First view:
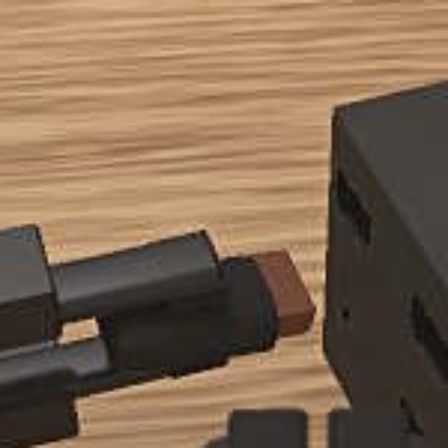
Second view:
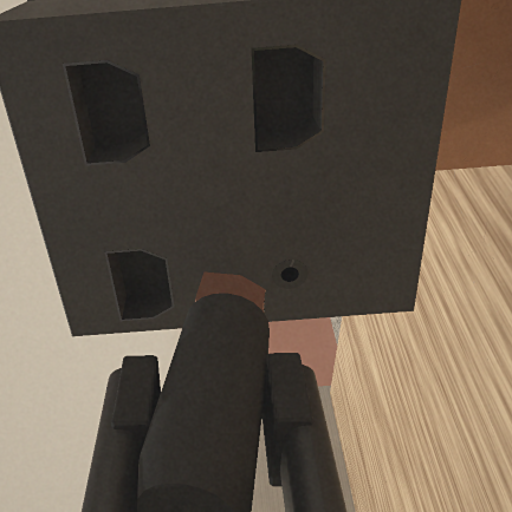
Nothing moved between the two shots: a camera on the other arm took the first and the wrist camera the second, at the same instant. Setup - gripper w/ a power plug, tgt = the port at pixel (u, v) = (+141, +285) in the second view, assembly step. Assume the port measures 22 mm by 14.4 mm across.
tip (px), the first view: [296, 296]
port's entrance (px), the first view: [352, 212]
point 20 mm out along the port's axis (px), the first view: [279, 231]
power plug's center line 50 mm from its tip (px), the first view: [114, 323]
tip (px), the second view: [234, 311]
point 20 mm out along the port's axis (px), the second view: [133, 337]
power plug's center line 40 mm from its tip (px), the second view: [202, 460]
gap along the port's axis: 16 mm
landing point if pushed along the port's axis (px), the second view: [231, 272]
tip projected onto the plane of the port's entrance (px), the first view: [351, 281]
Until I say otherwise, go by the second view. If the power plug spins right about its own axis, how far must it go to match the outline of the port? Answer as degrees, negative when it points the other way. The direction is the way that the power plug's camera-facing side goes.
-4
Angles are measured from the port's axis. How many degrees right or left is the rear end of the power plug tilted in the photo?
11° left.
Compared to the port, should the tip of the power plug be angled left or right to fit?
Left.
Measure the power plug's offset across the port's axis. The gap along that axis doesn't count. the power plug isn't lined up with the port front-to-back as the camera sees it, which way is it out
forward, toward the camera
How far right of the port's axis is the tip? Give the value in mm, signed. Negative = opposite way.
23
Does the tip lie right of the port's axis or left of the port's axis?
right
